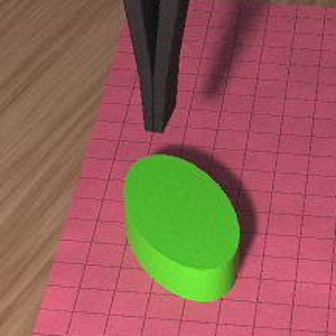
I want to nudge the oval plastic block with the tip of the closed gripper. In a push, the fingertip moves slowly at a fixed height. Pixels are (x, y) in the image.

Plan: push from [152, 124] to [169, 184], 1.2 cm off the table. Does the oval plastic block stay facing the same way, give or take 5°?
Yes
